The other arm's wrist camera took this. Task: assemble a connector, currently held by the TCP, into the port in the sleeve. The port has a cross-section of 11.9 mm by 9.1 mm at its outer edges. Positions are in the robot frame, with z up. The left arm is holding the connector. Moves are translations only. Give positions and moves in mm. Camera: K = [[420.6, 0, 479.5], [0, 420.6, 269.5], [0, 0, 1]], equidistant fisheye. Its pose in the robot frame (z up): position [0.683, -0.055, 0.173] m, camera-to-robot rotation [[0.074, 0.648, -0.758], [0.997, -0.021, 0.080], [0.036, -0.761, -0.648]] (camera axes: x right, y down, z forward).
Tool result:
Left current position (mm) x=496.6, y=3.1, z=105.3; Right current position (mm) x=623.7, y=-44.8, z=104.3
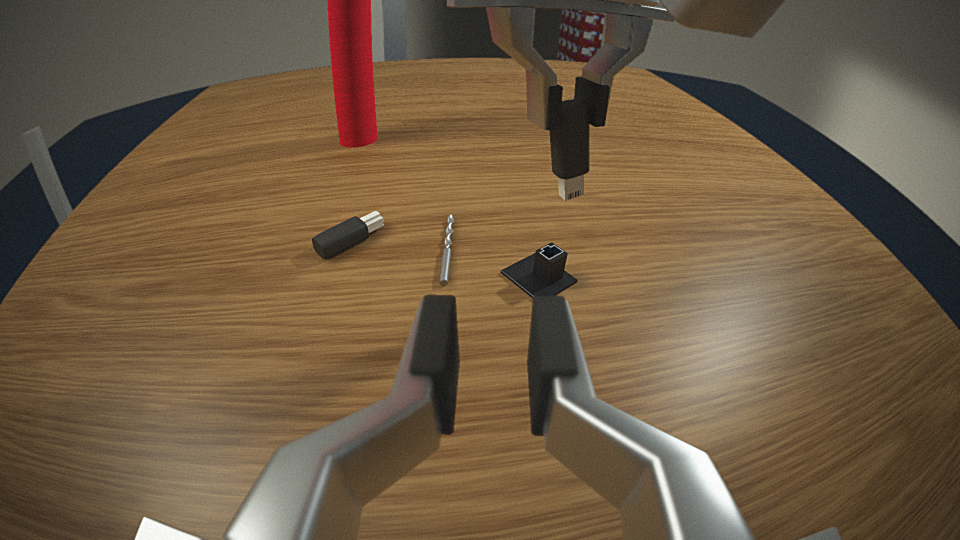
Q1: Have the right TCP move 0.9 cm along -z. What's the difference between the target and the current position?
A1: x=0.0, y=0.0, z=-9.0
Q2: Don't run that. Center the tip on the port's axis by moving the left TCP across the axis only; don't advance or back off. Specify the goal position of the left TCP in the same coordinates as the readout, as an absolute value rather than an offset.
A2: x=491.3, y=-0.7, z=105.3
